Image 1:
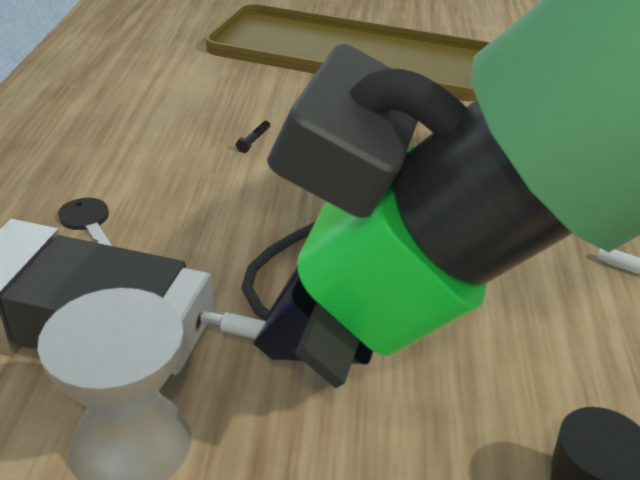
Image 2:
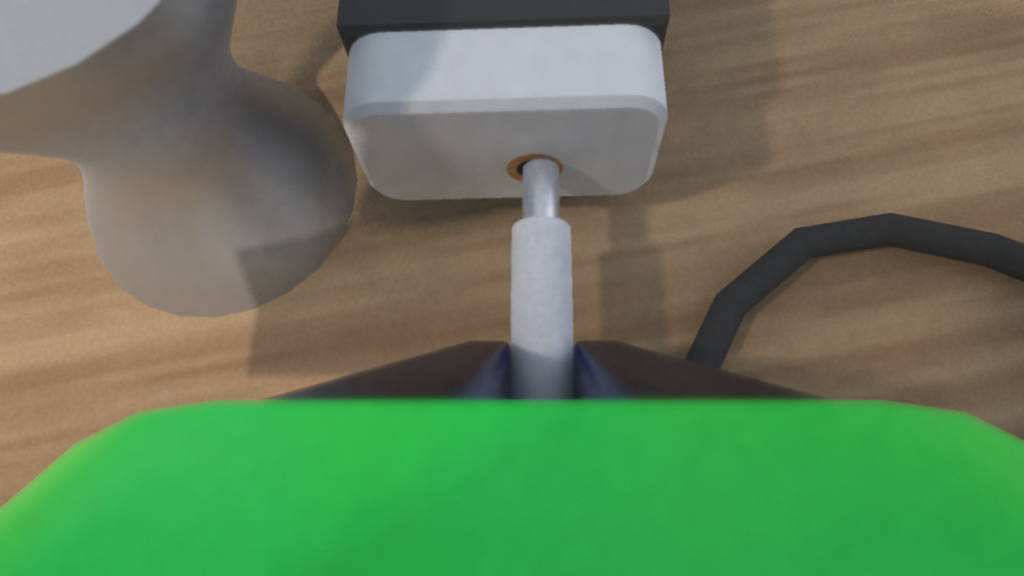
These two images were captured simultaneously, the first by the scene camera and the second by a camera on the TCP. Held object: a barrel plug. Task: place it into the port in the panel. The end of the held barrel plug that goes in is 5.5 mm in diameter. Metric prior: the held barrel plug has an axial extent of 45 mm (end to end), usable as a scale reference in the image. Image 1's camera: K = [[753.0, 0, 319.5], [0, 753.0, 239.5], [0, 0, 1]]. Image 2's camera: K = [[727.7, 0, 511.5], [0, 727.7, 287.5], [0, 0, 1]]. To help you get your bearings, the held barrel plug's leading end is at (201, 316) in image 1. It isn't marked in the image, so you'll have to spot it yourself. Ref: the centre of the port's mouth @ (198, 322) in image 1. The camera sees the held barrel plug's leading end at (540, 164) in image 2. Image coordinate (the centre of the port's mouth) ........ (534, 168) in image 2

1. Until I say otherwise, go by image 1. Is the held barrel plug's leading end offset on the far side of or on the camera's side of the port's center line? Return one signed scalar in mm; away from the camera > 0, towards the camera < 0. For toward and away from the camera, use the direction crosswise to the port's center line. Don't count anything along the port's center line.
-1.5

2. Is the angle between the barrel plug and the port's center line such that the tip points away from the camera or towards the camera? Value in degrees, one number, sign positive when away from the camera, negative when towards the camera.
1

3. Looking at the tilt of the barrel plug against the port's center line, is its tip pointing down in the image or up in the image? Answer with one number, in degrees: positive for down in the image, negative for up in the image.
-1

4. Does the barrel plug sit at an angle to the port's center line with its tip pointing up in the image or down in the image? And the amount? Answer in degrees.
1° up

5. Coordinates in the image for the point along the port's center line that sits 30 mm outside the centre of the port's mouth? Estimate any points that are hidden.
(261, 335)

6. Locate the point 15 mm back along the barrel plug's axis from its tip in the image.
(232, 323)

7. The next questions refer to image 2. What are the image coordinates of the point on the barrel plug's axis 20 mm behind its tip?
(541, 286)

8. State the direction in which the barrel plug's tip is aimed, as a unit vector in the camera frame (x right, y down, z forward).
[0.01, -0.93, 0.36]

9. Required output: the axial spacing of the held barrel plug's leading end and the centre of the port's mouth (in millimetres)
1.0

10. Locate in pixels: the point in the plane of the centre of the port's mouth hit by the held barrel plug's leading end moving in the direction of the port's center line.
(540, 158)

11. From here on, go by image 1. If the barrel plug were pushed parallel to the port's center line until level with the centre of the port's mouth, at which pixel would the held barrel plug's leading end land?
(199, 315)
